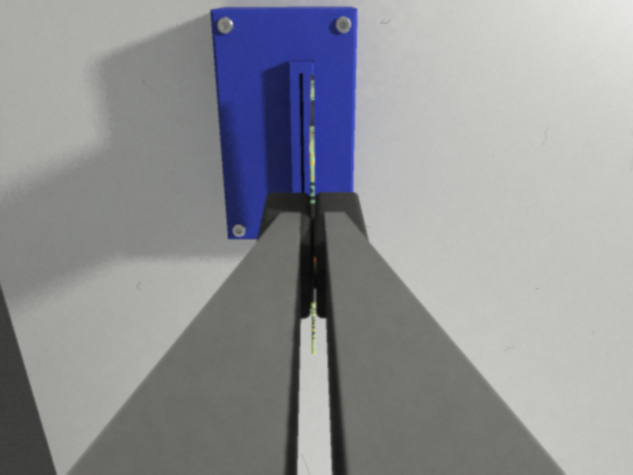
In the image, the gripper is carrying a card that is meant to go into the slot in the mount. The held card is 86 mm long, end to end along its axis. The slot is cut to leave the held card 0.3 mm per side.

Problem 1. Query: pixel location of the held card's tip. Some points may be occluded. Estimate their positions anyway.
(313, 148)

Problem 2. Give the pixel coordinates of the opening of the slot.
(302, 144)

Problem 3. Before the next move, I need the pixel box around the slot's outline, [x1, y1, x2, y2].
[299, 75, 304, 207]

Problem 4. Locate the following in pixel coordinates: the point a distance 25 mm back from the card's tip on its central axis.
(312, 171)

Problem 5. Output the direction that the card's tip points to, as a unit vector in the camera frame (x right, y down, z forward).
[0.00, -0.46, 0.89]

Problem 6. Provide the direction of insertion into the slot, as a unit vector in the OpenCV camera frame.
[-0.01, -0.41, 0.91]

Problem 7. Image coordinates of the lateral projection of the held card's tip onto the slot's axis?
(301, 152)

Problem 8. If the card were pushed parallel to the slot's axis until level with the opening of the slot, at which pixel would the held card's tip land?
(312, 140)

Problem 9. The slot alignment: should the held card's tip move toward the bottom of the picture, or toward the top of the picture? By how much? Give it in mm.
1.7 mm down

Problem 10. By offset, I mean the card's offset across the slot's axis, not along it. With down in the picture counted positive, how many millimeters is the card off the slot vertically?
-1.7 mm

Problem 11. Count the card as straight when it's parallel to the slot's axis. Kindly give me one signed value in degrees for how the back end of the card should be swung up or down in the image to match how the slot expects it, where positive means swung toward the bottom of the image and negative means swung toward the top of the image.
-3.0°
